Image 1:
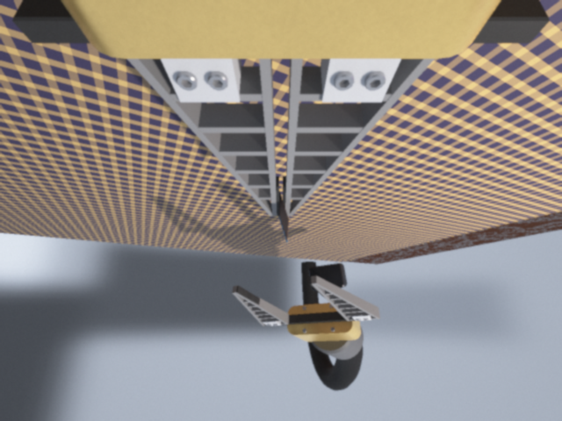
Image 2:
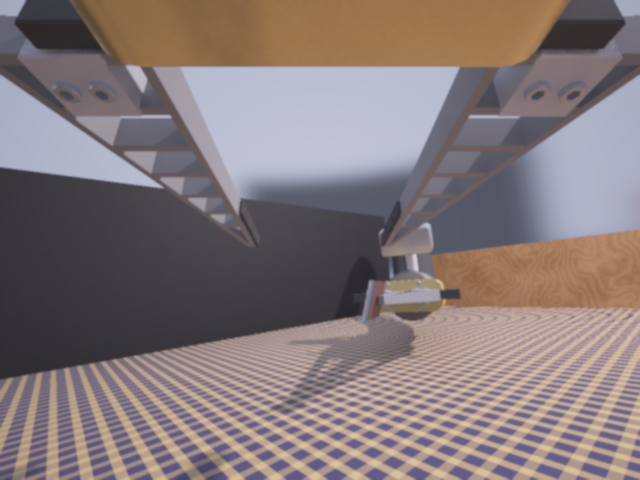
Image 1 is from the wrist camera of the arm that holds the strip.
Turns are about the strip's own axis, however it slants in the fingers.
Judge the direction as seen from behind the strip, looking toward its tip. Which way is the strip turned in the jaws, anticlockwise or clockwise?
Anticlockwise
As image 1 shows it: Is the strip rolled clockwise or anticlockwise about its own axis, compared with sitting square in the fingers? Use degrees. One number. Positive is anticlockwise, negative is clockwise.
16.3
